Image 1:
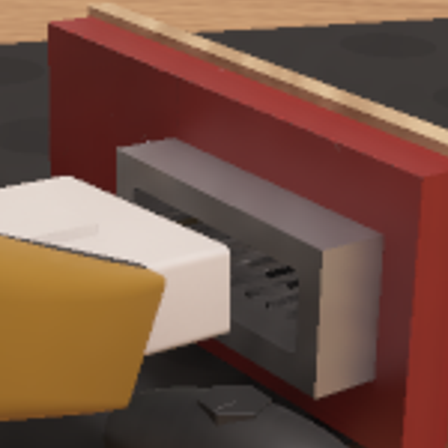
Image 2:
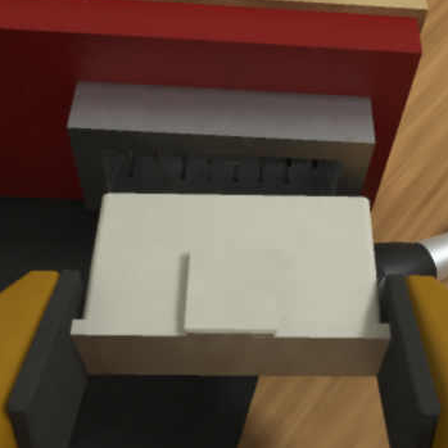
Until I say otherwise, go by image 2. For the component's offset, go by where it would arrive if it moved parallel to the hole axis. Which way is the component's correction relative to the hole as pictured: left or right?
Left

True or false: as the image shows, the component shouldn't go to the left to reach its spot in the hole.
False

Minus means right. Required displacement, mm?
2 mm

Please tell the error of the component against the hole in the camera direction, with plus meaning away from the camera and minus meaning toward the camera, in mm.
-6 mm

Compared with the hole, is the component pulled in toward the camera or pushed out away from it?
Pulled in

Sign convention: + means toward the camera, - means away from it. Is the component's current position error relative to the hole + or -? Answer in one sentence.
The error is +.

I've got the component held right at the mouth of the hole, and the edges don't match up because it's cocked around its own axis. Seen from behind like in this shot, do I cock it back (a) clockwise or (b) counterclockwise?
a
